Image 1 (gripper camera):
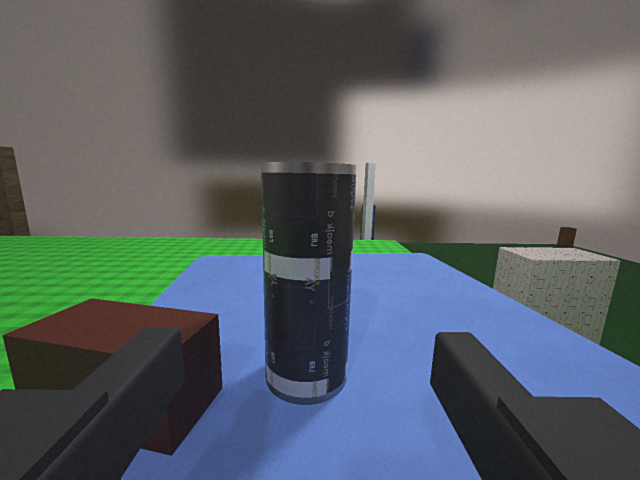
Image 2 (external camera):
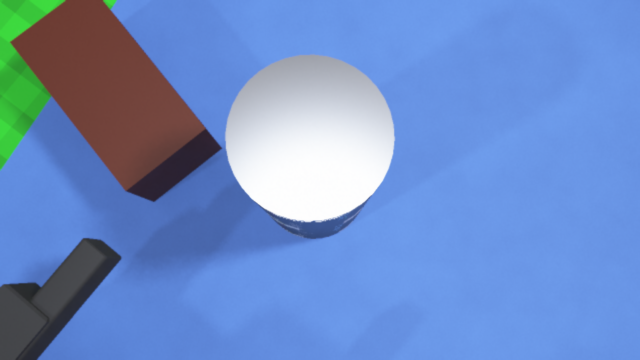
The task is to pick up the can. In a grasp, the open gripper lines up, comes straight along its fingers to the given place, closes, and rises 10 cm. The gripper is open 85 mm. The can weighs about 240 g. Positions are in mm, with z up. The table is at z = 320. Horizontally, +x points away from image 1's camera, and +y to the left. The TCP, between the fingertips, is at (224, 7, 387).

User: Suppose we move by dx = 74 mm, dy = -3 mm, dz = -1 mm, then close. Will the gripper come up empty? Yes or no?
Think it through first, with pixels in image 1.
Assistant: Open fingertips: (247, 281) and (390, 284)
Their height above the table: 66 mm
Way in: clear.
The fingers overlap it by 21 mm from their tips.
Width at the pads: 51 mm
Once gripped, the pads press on it about 15° from head-on.
Weight: about 240 g
Center of mass: (307, 277)
The pads can hold that.
Answer: No

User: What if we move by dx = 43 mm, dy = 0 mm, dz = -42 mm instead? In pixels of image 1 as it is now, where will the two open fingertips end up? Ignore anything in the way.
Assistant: (228, 376) and (392, 379)
